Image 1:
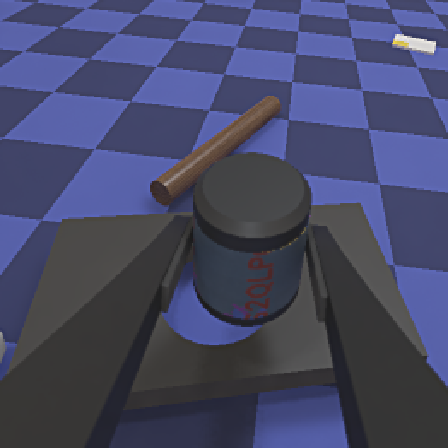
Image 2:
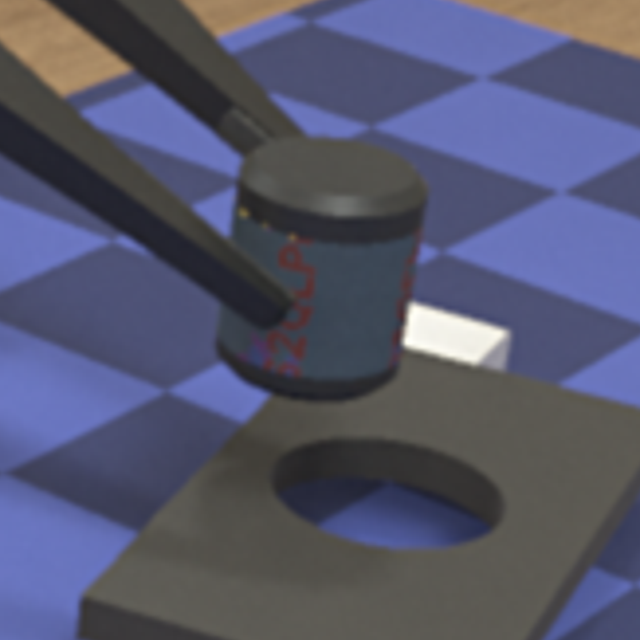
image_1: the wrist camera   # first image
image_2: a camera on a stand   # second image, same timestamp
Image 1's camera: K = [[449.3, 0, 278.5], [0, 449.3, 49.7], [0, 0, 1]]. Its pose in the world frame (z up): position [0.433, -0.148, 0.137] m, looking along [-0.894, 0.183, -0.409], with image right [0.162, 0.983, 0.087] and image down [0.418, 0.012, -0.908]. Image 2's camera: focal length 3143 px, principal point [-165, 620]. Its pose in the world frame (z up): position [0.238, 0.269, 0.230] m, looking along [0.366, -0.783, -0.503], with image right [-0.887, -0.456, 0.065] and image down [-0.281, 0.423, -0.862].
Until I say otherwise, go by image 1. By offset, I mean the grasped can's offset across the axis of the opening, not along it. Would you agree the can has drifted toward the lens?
Yes
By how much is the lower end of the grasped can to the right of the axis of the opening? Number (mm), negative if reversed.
7.4
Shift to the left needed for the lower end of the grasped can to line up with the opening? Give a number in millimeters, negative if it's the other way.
7.4
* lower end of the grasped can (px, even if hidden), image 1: [246, 280]
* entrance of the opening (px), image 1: [219, 285]
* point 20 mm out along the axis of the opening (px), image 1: [221, 235]
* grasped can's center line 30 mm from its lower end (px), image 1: [253, 188]
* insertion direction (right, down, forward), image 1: [-0.09, 0.91, 0.41]
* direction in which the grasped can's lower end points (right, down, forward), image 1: [-0.08, 0.91, 0.41]
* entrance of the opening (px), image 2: [387, 491]
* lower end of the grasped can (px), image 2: [305, 367]
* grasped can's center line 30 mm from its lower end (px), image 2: [334, 173]
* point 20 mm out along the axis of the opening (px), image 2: [408, 368]
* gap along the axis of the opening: 18.7 mm
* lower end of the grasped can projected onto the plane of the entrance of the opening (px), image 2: [287, 481]
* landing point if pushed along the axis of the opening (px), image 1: [242, 328]
